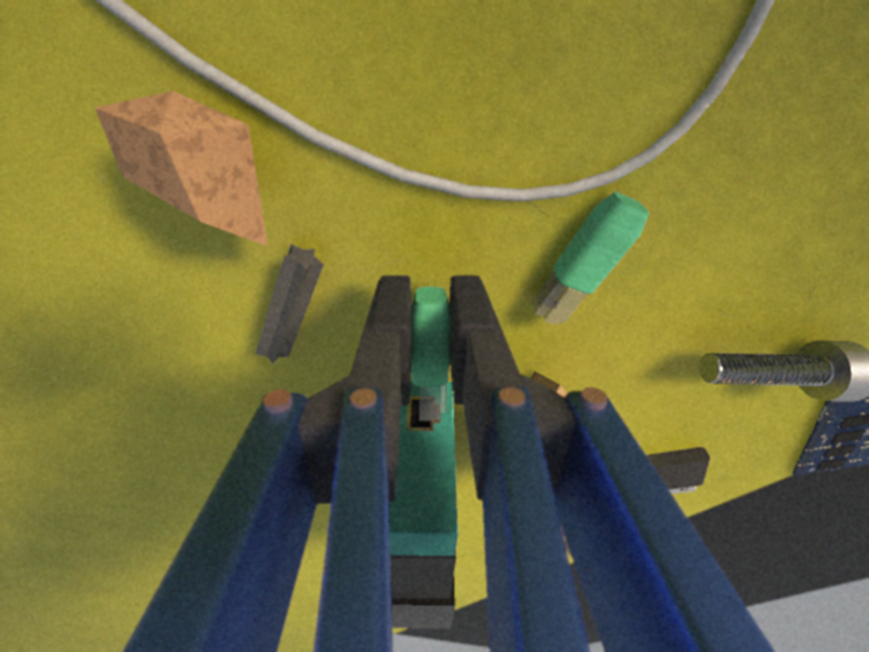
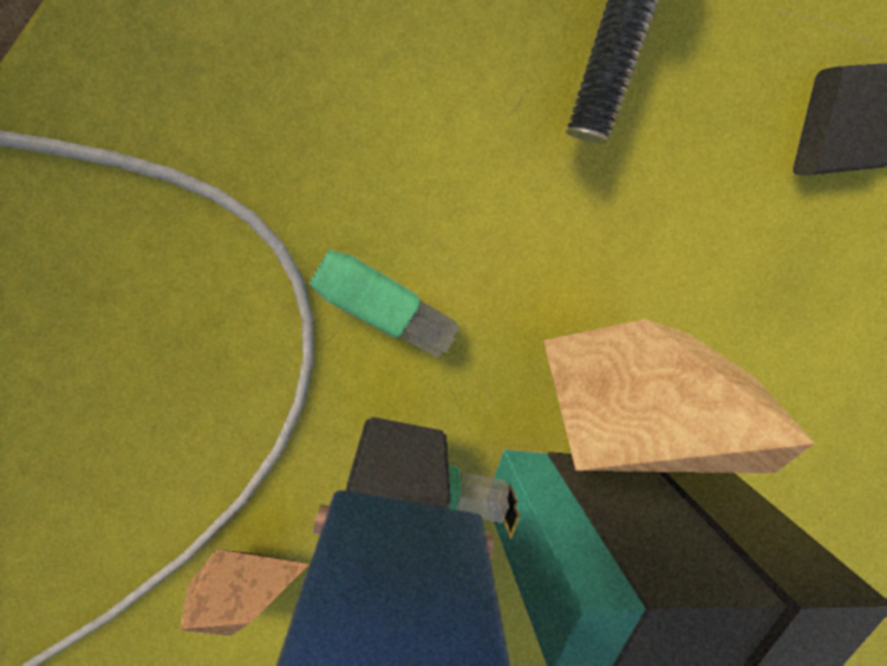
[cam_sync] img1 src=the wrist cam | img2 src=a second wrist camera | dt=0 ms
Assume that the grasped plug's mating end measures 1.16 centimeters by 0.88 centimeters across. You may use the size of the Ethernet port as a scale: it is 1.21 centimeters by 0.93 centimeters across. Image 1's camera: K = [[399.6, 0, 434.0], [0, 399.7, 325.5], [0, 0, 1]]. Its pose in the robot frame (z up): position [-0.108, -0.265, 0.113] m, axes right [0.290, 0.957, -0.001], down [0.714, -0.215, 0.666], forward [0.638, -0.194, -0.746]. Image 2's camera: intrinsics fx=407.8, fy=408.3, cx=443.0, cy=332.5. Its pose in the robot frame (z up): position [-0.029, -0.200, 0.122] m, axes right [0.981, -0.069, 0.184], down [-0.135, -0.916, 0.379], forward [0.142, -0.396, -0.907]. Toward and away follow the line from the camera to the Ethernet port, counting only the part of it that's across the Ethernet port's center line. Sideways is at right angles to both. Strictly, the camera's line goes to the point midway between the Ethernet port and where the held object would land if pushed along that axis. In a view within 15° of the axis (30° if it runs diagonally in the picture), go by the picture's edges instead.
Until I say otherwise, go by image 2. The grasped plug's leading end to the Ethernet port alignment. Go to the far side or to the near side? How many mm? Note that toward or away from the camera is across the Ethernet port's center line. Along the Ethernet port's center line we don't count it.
1.8 mm to the far side

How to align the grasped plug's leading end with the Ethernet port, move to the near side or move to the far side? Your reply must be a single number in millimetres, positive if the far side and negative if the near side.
1.8

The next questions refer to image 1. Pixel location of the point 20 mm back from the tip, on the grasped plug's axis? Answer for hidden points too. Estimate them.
(430, 361)

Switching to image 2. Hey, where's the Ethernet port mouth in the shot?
(507, 509)

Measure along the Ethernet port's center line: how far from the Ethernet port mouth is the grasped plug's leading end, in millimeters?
2.5 mm

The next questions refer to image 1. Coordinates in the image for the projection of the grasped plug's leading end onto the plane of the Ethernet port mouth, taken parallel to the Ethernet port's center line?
(429, 412)

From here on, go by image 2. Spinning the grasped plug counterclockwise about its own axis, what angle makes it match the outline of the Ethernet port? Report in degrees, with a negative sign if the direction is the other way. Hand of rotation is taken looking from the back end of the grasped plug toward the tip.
-1.7

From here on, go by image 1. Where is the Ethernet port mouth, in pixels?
(420, 413)

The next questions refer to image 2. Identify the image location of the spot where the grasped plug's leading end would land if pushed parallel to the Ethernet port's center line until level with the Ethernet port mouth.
(510, 500)

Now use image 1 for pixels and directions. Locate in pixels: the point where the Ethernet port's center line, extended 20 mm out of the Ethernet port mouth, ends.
(420, 375)

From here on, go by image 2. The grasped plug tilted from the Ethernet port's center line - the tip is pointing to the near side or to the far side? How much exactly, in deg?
7.1° to the near side

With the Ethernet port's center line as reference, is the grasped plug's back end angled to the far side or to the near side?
Far side

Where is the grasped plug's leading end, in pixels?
(502, 500)

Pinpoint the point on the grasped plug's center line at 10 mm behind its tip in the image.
(471, 494)

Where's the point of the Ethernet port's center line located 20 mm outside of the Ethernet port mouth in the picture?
(447, 506)

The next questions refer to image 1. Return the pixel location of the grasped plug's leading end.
(429, 408)

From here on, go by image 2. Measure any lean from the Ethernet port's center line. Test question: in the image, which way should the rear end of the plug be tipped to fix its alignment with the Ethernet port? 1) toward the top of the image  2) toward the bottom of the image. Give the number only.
2

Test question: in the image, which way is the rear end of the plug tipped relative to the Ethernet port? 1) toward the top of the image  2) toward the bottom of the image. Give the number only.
1
